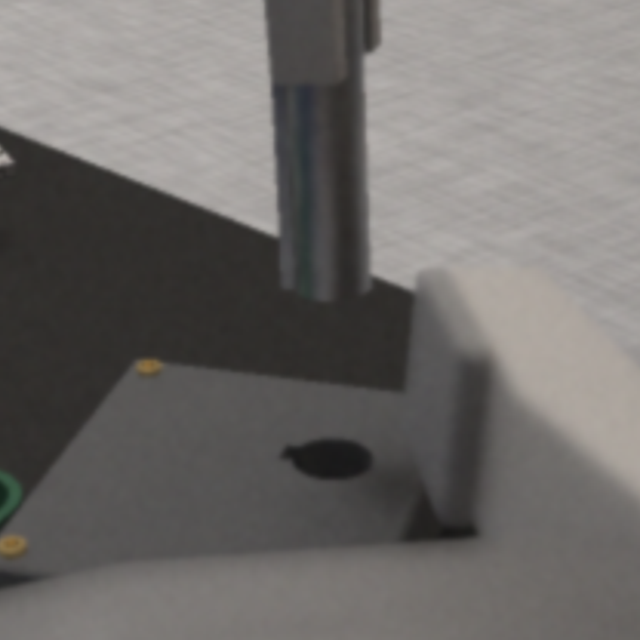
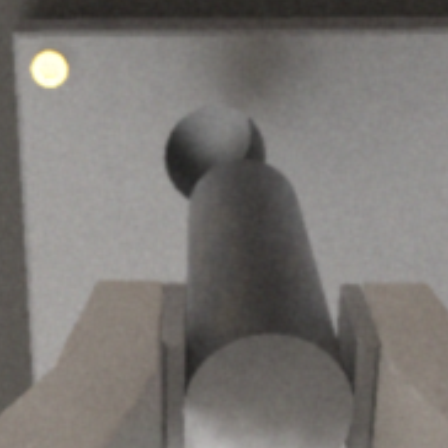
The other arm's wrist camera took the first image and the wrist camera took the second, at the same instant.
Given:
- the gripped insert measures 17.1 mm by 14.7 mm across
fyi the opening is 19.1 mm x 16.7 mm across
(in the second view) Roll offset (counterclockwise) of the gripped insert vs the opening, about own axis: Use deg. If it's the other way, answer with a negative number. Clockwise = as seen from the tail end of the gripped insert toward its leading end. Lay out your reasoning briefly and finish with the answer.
Across its leading end, its midline runs from x=188, y=213 to x=298, y=214
Matched to the opening, that would run from x=188, y=213 to x=298, y=213
So it's rolled about 0°
Final answer: 0

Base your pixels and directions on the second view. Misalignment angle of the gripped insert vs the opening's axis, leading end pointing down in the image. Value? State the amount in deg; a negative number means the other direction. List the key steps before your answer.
Leading end at x=243, y=213
50 mm back along its center line: x=264, y=374
If it were straight, that would be at x=308, y=345
The difference has a component of 29.1 px down in the image
At about 10.08 px/mm, that's 29.1 / 10.08 = 2.9 mm
Its tail end leans asin(2.9 / 50) = 3° that way, so its leading end points up in the image
Final answer: -3

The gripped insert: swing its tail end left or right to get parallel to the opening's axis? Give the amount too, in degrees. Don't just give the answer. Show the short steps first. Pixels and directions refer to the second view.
Leading end at x=243, y=213
50 mm back along its center line: x=264, y=374
If it were straight, that would be at x=308, y=345
The difference has a component of 42.9 px left
At about 10.77 px/mm, that's 42.9 / 10.77 = 4.0 mm
Its tail end leans asin(4.0 / 50) = 5° that way, so its leading end points right
Final answer: right, 5°
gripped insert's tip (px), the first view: x=332, y=287
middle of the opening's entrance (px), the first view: x=332, y=458
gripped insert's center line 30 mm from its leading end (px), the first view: x=326, y=136
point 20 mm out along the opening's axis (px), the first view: x=332, y=372
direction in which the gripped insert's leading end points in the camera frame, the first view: [0.09, 0.92, 0.38]
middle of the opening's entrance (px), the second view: x=215, y=157
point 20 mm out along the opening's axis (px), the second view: x=228, y=183
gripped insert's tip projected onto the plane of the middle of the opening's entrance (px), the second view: x=215, y=156
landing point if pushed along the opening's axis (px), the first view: x=333, y=459
